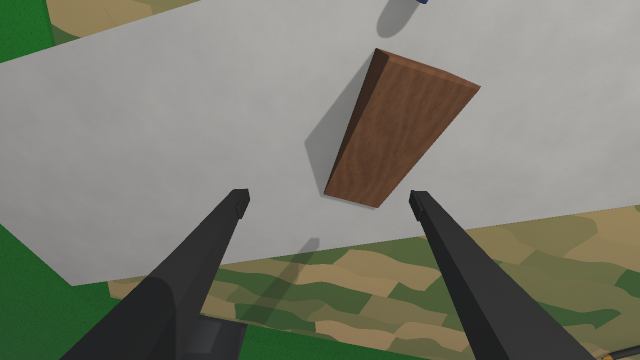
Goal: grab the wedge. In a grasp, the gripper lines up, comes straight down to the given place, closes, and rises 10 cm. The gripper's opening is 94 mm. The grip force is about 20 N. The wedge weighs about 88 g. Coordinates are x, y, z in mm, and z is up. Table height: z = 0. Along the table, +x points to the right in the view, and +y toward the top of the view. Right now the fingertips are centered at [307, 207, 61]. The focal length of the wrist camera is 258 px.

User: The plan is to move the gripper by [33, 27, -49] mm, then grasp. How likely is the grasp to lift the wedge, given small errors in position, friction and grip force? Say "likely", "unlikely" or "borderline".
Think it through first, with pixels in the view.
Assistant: Open fingertips: [309, 122] and [447, 122]
Their height above the table: 12 mm
Way in: clear.
The fingers overlap it by 24 mm from their tips.
Width at the pads: 53 mm
Once gripped, the pads press on it about 15° from head-on.
Weight: about 88 g
Center of mass: [390, 126], 4 mm horizontally from the middle of where it's gripped
The pads can hold that.
Answer: likely
